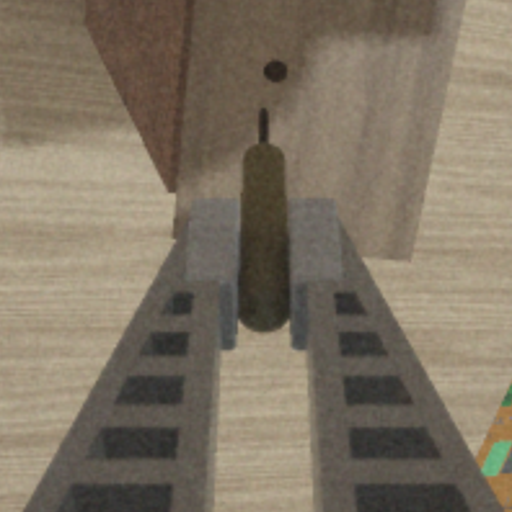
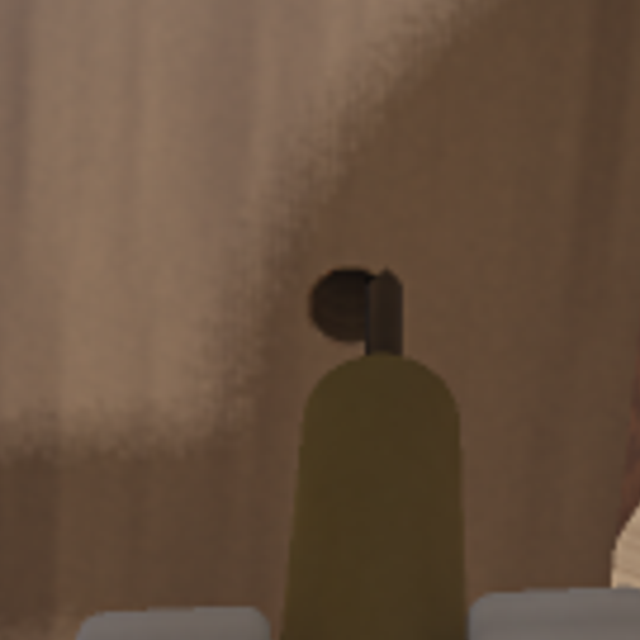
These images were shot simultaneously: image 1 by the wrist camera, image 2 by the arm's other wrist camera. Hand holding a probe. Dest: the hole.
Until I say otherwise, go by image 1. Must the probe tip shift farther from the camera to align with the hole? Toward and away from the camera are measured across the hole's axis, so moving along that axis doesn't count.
No
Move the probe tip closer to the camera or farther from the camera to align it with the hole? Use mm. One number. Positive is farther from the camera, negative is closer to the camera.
-4.3
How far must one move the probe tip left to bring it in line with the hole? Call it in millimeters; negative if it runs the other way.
-2.3
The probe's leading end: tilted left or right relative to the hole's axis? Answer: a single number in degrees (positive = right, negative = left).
0
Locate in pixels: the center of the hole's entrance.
(275,71)
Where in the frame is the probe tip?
(263,106)
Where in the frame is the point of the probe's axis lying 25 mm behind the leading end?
(263,181)
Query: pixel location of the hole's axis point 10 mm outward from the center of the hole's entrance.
(276,97)
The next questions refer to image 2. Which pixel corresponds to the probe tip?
(386,271)
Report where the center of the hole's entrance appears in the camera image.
(350,307)
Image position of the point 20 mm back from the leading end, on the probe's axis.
(381,436)
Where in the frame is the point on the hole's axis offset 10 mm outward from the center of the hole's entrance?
(345,382)
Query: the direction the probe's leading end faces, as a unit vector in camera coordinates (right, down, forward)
[-0.07, -0.32, 0.94]
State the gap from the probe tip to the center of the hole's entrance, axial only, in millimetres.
5.6
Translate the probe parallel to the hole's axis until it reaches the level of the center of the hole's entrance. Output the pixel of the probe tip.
(387,233)
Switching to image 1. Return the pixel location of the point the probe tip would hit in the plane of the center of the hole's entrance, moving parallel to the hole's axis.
(263,92)
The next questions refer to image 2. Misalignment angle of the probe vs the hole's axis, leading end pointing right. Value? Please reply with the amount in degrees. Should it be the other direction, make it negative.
0
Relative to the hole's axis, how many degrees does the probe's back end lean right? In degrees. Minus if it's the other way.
0
